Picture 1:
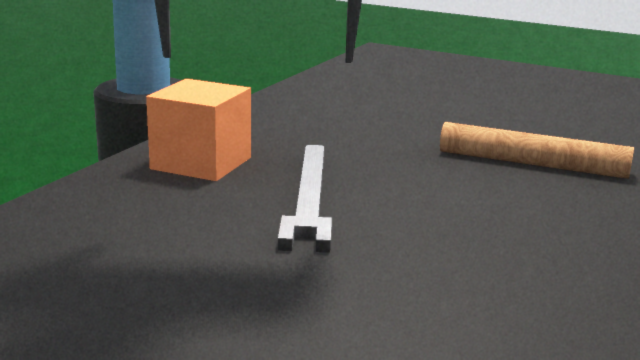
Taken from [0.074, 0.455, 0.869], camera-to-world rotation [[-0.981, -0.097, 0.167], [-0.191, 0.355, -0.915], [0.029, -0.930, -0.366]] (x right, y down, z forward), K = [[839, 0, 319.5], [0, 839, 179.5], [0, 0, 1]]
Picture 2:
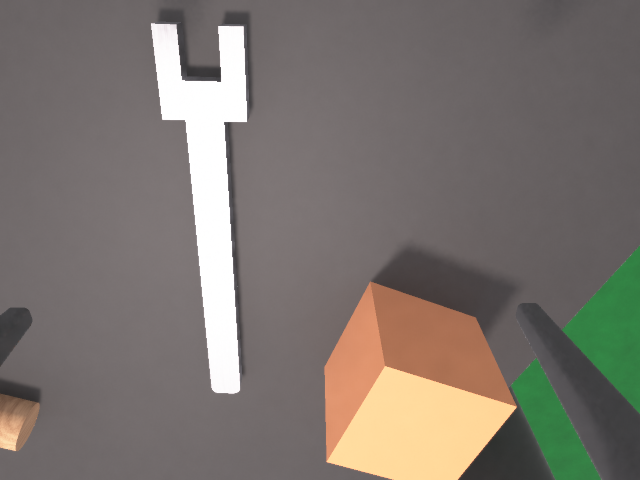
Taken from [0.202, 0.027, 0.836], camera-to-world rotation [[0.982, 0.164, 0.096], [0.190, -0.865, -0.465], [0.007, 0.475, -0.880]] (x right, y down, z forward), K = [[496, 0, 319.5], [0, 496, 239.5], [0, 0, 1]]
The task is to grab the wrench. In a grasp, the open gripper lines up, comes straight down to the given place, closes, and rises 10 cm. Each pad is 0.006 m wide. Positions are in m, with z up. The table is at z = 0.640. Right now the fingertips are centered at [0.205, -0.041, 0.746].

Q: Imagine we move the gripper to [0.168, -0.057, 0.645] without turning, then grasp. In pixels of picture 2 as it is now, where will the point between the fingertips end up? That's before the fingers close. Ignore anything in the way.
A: [195, 182]

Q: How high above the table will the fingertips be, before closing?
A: 0.005 m

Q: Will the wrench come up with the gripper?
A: Yes.

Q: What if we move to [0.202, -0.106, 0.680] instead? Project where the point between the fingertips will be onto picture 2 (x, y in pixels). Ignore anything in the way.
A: [252, 341]

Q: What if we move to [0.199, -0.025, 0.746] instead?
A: [252, 248]
